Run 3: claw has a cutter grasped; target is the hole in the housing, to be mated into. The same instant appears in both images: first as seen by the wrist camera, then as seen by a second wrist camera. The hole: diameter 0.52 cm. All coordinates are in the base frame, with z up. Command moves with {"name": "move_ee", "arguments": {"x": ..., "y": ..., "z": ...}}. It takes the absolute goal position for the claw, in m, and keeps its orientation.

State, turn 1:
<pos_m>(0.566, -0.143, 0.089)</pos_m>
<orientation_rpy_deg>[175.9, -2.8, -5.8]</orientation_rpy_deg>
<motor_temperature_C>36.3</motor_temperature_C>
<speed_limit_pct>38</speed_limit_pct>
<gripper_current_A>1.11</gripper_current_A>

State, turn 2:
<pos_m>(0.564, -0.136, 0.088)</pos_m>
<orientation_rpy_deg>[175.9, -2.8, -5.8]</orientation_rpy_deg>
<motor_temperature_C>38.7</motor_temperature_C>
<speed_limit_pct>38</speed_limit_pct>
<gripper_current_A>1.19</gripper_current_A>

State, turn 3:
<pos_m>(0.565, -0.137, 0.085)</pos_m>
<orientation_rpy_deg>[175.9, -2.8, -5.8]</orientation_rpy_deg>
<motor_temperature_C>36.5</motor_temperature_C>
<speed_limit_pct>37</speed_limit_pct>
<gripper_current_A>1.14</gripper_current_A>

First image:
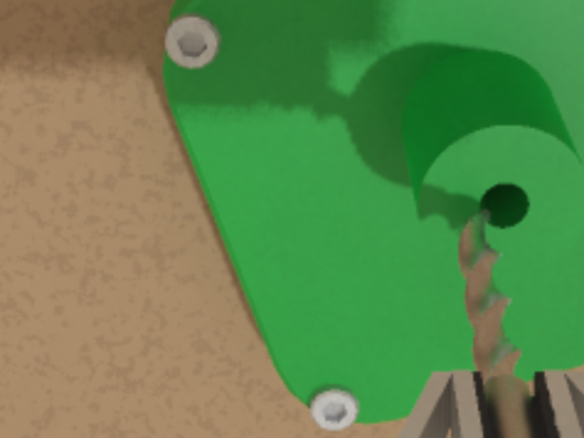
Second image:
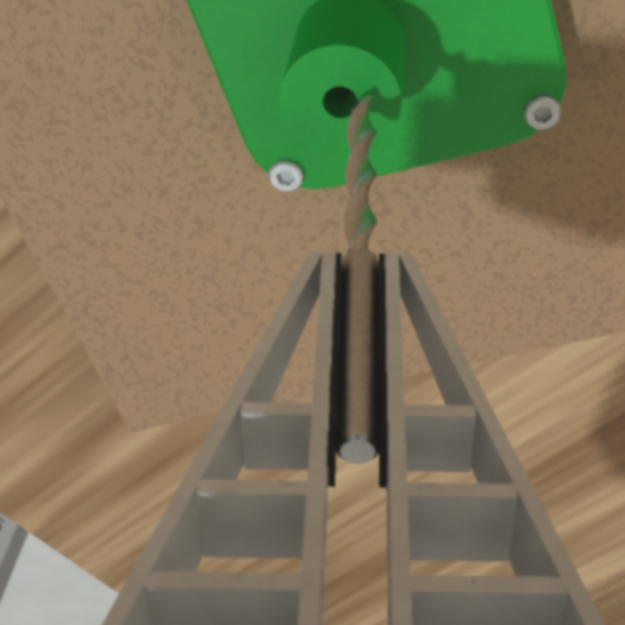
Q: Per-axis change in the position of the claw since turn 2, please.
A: (0.001, -0.001, -0.003)
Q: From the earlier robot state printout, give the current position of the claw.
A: (0.565, -0.137, 0.085)
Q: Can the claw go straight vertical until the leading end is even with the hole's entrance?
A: {"name": "move_ee", "arguments": {"x": 0.565, "y": -0.137, "z": 0.083}}
